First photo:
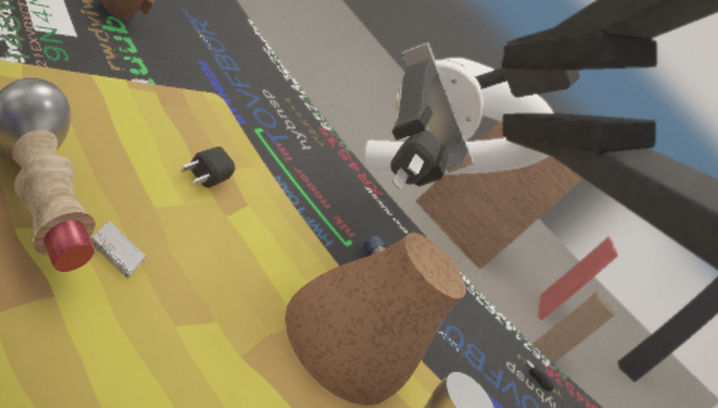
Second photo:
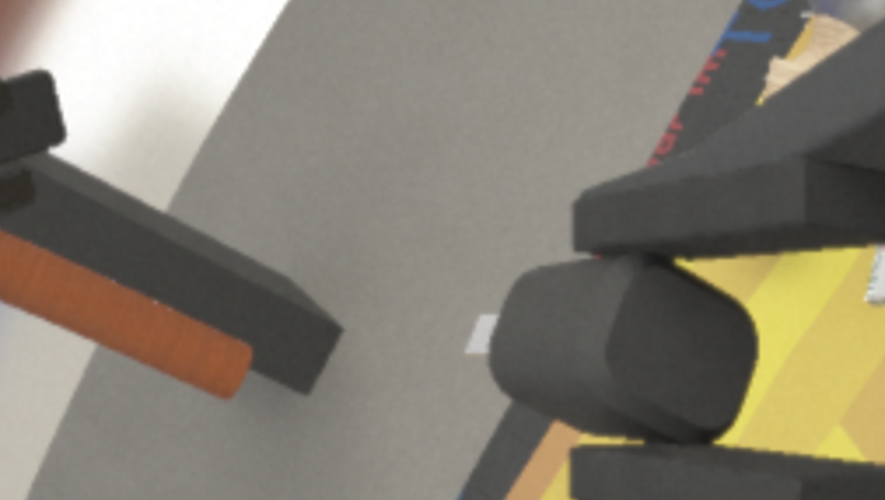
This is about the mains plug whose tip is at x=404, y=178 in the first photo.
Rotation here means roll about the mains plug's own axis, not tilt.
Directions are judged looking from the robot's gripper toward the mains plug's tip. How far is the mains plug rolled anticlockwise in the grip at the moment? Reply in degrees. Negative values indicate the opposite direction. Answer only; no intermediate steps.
-23.7
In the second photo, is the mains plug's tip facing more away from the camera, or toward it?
Away
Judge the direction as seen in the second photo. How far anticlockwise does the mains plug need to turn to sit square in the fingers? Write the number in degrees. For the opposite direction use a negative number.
23.7
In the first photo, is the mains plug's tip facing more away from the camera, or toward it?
Toward
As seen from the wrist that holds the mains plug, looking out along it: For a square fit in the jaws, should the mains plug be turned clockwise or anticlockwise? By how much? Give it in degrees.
23.7° anticlockwise
